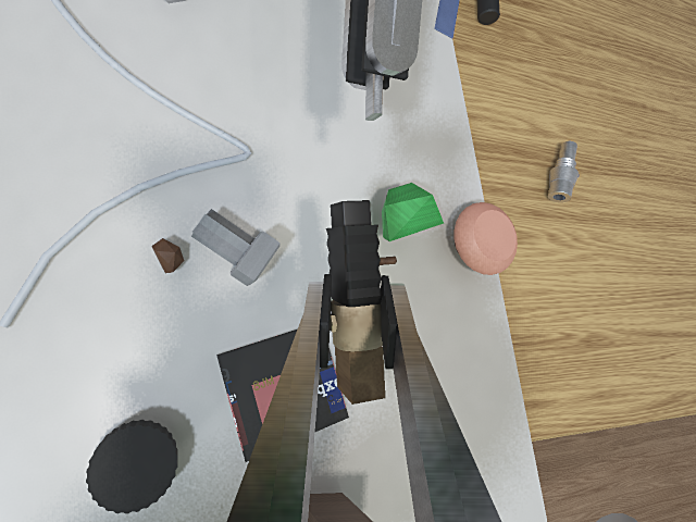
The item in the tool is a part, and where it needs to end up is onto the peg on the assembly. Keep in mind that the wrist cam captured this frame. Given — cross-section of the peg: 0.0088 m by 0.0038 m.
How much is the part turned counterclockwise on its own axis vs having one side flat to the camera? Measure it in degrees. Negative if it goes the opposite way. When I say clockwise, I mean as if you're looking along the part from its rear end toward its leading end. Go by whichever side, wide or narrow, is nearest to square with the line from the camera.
-18

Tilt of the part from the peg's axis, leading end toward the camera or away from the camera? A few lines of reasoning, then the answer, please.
Leading end at (349, 202)
50 mm back along its center line: (357, 343)
If it were straight, that would be at (346, 346)
The difference has a component of 2.0 px away from the camera
At about 0.57 px/mm, that's 2.0 / 0.57 = 3.5 mm
Its rear end leans asin(3.5 / 50) = 4° that way, so its leading end points toward the camera
Final answer: Toward

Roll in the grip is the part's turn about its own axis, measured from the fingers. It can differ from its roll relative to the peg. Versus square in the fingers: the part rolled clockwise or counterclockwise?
Clockwise

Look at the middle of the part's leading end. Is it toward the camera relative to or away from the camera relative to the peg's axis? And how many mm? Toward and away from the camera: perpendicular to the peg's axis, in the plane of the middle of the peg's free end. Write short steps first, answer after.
Leading end at (349, 202), peg at (373, 117)
Gap along the axis ≈ 30.7 mm
Pushed straight on, it lands at (351, 114)
Its miss has a component of 2.7 px toward the camera
Scale that way ≈ 0.98 px/mm
Offset = 2.7 / 0.98 = 2.8 mm
Final answer: Toward, 2.8 mm
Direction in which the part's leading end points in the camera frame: [-0.06, -1.00, -0.07]
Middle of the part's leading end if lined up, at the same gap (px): (371, 203)
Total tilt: 6°
